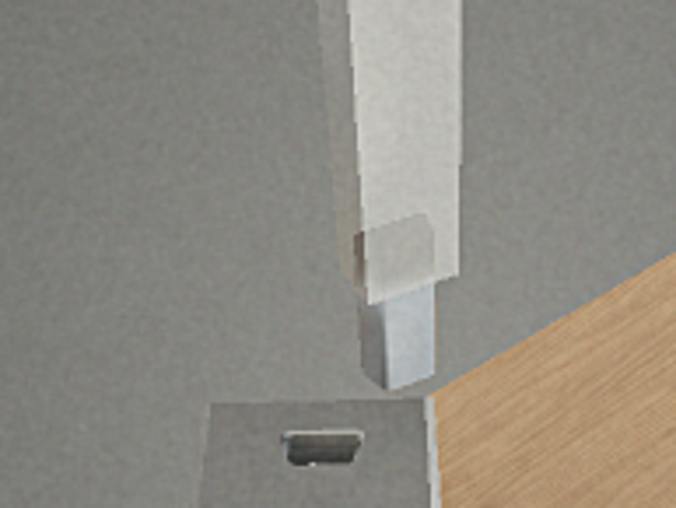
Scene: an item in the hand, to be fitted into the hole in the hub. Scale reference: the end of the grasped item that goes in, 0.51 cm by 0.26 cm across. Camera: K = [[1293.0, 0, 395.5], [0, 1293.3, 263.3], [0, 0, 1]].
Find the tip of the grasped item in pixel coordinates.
(403, 372)
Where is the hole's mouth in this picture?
(322, 447)
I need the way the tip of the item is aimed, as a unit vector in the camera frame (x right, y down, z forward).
[0.03, 0.80, 0.60]
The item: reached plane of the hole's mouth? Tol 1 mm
No
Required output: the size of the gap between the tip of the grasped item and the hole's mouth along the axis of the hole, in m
0.0051 m
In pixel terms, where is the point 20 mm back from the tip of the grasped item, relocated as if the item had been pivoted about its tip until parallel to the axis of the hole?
(398, 116)
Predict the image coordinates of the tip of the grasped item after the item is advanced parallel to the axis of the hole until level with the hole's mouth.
(404, 426)
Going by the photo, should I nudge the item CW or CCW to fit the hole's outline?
Nudge it 26° CW.
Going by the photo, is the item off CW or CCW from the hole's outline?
It's off 26° CCW.
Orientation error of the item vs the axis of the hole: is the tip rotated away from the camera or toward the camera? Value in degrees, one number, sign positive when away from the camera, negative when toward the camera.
-1
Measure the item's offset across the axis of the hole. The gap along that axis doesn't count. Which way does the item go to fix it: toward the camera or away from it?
Toward the camera, 1.6 mm.
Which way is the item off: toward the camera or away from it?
Away from the camera, 1.6 mm.
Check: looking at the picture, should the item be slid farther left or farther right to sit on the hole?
Farther left
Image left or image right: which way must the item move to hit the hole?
Image left
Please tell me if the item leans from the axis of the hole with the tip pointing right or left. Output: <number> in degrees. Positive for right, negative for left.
1
